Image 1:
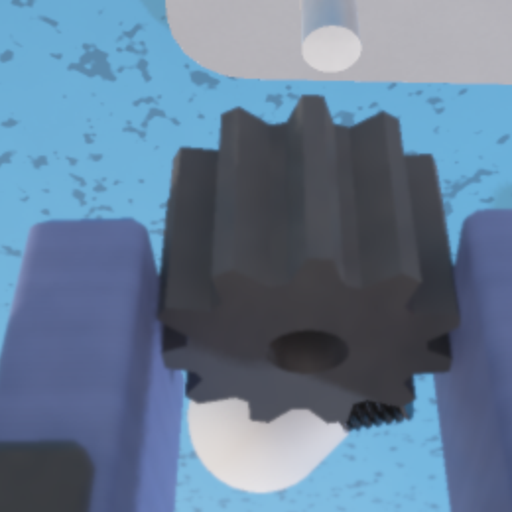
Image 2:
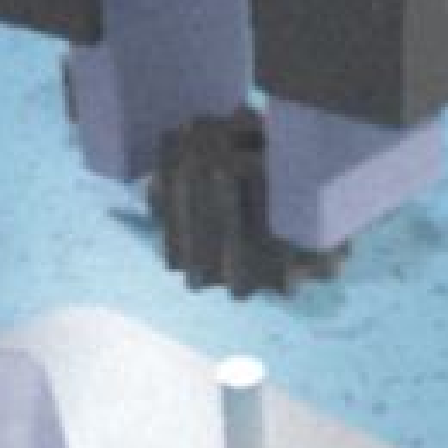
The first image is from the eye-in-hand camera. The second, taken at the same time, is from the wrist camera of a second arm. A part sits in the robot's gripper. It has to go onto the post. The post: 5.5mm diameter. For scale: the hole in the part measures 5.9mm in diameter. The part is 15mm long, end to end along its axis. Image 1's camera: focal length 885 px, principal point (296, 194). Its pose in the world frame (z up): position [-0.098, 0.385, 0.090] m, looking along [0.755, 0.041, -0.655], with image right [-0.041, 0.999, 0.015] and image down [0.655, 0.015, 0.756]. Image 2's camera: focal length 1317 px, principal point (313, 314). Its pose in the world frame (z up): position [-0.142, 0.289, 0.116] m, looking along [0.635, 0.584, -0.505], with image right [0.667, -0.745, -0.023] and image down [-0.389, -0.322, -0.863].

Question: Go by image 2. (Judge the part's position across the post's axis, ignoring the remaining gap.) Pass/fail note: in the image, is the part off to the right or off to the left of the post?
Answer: Off to the right
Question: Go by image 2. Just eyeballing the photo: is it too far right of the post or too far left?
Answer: It's too far right.
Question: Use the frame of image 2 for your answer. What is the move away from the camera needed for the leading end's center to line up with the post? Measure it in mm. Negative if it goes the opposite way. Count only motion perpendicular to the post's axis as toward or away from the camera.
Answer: 1.2
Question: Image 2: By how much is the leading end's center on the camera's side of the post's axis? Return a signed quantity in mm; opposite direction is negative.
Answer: 1.2
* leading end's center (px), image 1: (302, 195)
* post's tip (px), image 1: (331, 49)
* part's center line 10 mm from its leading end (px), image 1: (305, 296)
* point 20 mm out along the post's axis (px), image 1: (341, 214)
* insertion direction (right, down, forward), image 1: [-0.01, -0.76, 0.65]
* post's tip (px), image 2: (240, 371)
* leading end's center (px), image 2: (258, 256)
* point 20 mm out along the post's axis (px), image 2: (231, 229)
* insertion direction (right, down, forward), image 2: [0.02, 0.86, 0.50]
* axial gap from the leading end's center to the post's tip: 16.9 mm
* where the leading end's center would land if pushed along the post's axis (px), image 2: (264, 375)
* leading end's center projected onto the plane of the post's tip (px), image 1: (299, 59)
